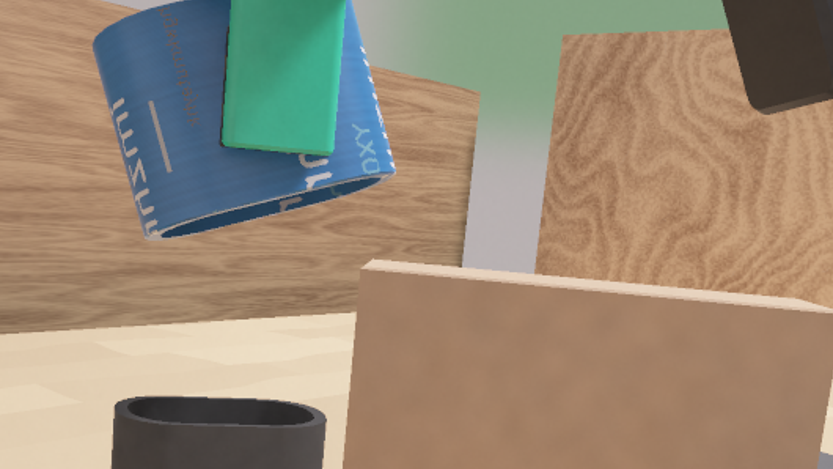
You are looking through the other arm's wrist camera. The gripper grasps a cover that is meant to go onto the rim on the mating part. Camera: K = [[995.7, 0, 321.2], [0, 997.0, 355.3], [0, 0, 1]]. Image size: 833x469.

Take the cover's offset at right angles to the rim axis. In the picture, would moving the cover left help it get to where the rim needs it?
Yes

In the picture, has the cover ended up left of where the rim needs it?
No

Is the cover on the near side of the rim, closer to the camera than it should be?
Yes

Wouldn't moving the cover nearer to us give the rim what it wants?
No

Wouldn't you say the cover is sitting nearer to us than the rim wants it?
Yes

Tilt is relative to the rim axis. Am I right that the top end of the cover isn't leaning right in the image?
Yes

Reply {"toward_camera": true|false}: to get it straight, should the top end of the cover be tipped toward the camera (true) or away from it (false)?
{"toward_camera": true}

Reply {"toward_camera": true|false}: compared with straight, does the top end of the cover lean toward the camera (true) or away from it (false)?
{"toward_camera": false}
